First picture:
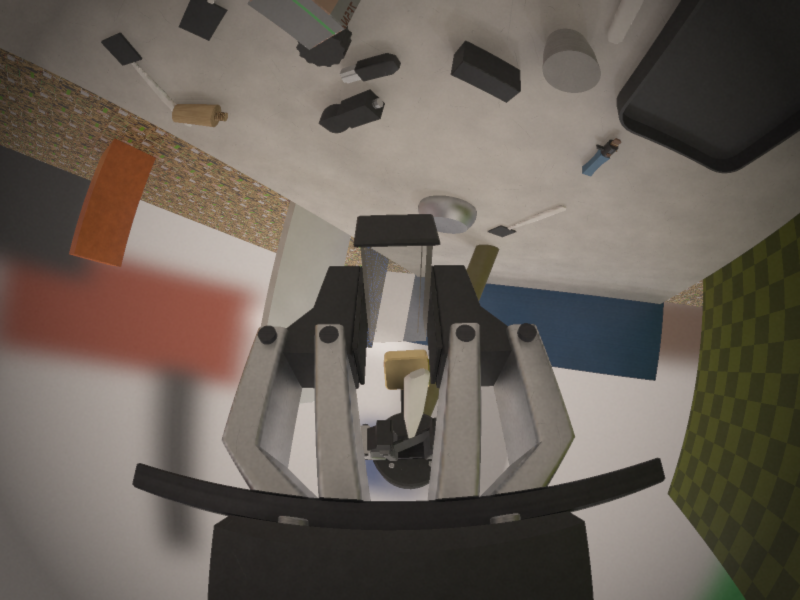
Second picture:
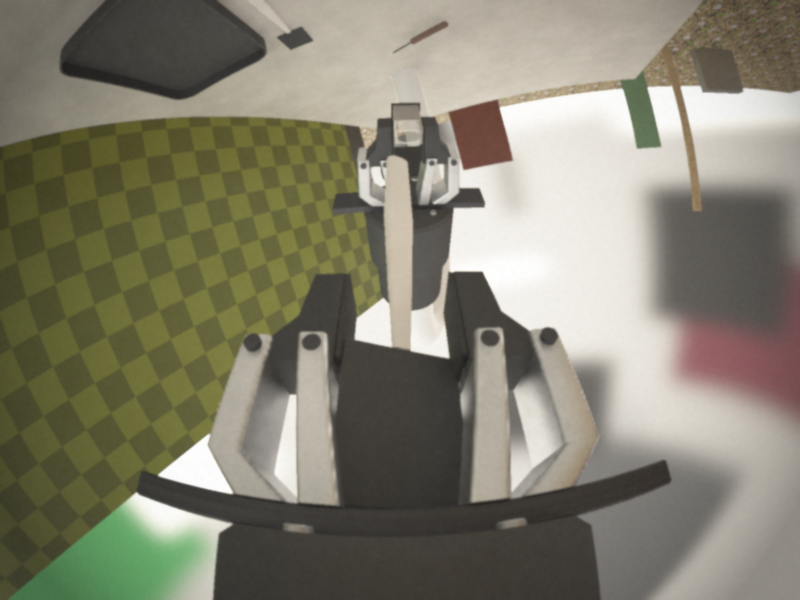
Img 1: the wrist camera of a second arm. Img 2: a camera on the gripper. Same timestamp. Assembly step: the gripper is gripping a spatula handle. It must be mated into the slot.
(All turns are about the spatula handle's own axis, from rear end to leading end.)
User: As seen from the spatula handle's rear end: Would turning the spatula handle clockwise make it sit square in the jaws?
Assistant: No
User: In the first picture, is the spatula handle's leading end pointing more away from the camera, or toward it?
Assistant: Toward
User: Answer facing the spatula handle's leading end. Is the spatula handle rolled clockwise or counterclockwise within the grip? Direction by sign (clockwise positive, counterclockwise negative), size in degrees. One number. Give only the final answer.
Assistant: -22
